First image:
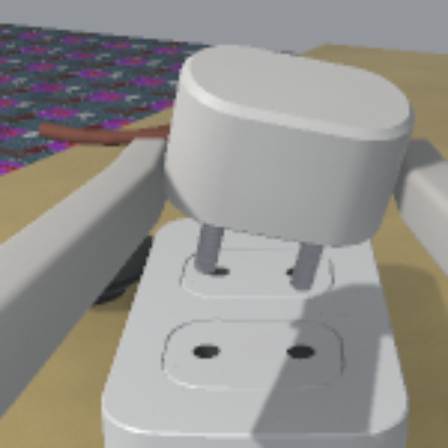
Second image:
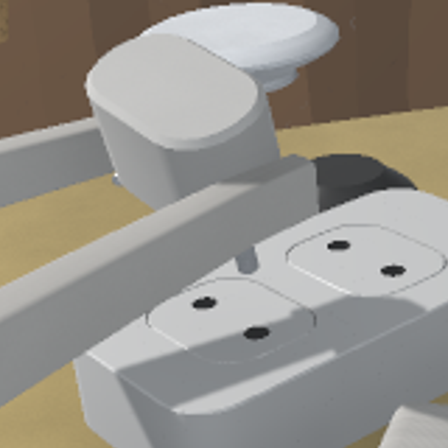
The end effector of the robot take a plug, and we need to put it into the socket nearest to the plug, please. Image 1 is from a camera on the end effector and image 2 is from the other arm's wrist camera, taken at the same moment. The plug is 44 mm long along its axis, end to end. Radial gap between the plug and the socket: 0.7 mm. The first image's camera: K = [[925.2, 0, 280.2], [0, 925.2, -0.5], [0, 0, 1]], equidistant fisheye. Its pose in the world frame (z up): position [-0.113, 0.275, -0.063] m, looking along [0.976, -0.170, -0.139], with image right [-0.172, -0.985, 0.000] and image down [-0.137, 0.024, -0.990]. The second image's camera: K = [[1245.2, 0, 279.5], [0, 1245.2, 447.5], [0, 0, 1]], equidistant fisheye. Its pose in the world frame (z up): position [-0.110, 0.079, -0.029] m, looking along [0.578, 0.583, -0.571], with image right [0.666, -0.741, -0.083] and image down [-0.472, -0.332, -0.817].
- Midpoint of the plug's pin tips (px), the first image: (252, 277)
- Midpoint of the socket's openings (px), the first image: (253, 352)
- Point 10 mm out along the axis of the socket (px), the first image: (252, 308)
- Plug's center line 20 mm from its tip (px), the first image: (272, 197)
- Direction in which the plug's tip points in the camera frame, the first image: [-0.20, 0.89, 0.41]
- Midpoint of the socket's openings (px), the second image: (229, 317)
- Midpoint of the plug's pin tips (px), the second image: (220, 247)
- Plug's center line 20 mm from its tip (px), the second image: (199, 177)
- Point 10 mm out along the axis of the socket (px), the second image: (225, 276)
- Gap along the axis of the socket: 17.1 mm
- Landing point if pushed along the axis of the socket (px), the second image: (228, 318)
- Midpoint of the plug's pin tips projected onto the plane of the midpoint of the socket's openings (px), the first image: (253, 352)
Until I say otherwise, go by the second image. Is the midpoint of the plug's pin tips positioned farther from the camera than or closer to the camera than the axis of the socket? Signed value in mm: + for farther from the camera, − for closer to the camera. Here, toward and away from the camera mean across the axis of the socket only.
-0.2
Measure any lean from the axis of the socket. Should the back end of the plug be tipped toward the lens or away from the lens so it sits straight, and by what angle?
Away from the lens, 19°
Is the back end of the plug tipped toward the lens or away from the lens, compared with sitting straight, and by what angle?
Toward the lens, 19°
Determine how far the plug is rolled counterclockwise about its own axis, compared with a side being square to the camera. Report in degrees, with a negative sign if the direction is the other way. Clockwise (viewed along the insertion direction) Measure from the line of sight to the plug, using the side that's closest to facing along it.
27
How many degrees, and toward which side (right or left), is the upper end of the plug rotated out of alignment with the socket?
7° to the left
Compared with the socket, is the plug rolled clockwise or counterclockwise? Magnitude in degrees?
0 deg
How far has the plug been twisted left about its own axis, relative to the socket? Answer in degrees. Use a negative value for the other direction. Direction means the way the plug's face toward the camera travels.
0
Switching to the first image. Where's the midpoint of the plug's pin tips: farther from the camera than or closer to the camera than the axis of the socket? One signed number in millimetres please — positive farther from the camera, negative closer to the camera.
-0.3
